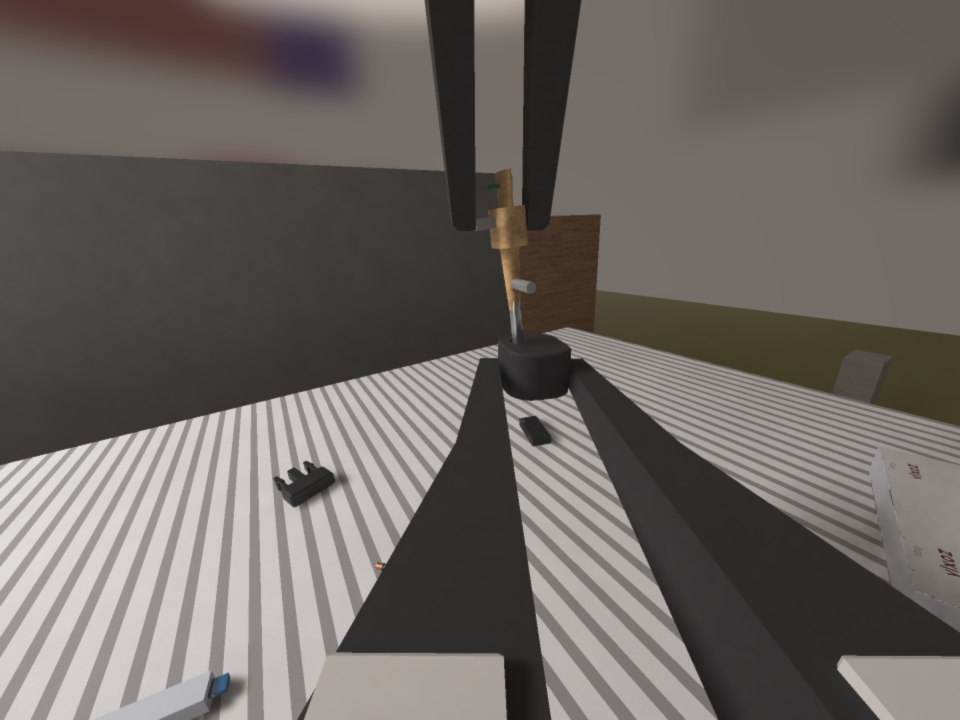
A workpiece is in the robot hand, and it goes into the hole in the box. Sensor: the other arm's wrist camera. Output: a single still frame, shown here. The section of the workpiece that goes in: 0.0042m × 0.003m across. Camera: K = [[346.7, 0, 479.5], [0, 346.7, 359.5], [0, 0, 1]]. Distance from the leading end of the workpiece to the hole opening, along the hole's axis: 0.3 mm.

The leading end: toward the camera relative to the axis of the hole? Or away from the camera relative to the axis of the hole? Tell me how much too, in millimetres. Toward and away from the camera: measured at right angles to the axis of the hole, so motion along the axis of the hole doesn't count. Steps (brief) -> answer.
Leading end at [518, 342], hole at [515, 340]
Gap along the axis ≈ 0.3 mm
Pushed straight in, it lands at [518, 343]
Its miss has a component of 2.4 px toward the camera
Scale that way ≈ 0.81 px/mm
Offset = 2.4 / 0.81 = 3.0 mm
Answer: toward, 3.0 mm
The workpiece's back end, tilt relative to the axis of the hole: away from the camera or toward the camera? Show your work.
If it were straight, the workpiece would be seen about 73° from end-on
It's seen about 70° from end-on
Its back end leans 73 - 70 = 3° toward the camera, so its leading end points away from the camera
Answer: toward
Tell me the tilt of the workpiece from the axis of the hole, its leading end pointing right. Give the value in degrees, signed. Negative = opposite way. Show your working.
Leading end at [518, 342]
50 mm back along its center line: [504, 186]
If it were straight, that would be at [522, 185]
The difference has a component of 18.5 px left
At about 3.32 px/mm, that's 18.5 / 3.32 = 5.6 mm
Its back end leans asin(5.6 / 50) = 6° that way, so its leading end points right
Answer: +6
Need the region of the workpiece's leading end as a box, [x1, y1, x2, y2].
[512, 340, 523, 344]
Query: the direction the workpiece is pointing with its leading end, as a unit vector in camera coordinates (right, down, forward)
[0.13, 0.92, 0.37]
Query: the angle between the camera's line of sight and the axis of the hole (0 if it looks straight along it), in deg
73°
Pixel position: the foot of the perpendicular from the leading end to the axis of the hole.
[515, 340]
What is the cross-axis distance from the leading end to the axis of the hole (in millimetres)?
3.2 mm
